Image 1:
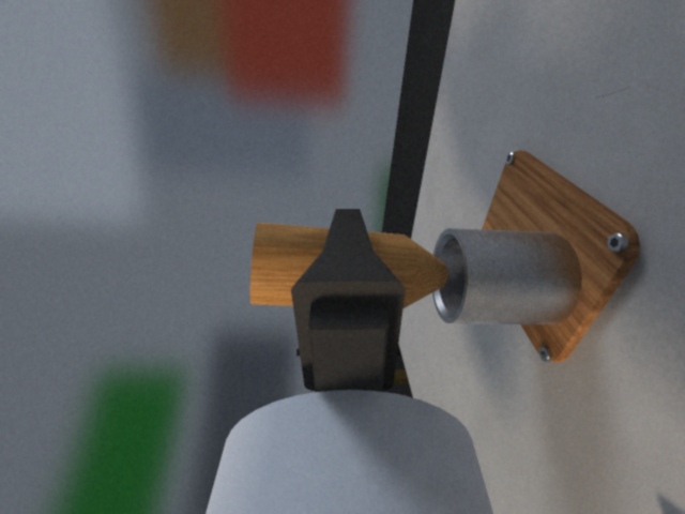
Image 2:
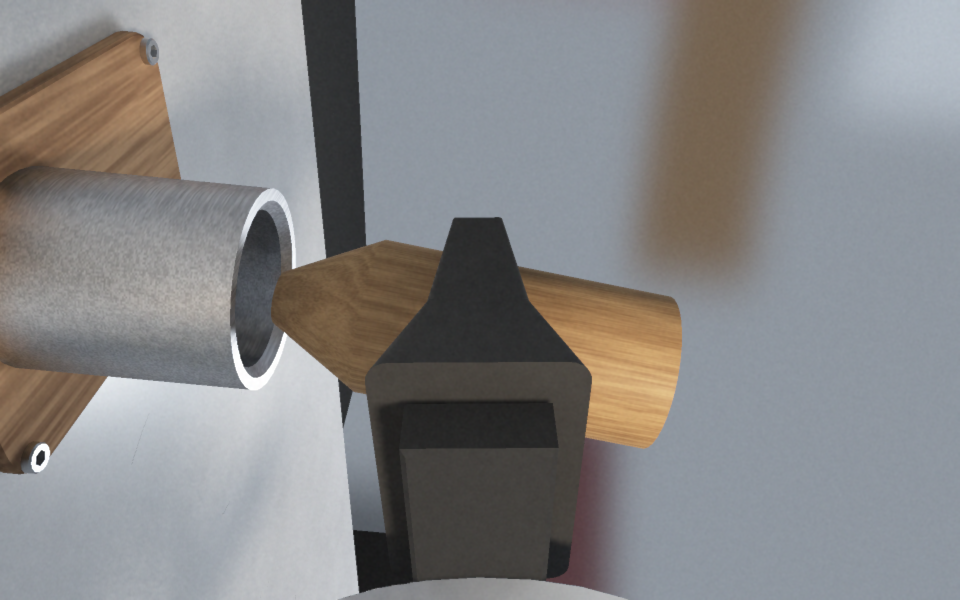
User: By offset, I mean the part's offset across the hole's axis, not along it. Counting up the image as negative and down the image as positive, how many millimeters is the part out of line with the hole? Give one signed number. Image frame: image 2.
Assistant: +1.4 mm
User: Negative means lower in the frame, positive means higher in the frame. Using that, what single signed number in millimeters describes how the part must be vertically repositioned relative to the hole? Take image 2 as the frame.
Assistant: +1.4 mm
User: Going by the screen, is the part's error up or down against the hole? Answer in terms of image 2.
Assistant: The error is down on the screen.
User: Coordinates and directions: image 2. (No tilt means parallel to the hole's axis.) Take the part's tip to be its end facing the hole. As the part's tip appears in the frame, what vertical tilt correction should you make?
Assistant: Tip tilted down
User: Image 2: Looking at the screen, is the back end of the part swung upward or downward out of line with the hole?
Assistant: downward
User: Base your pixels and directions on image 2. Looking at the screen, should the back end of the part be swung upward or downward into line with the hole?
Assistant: upward
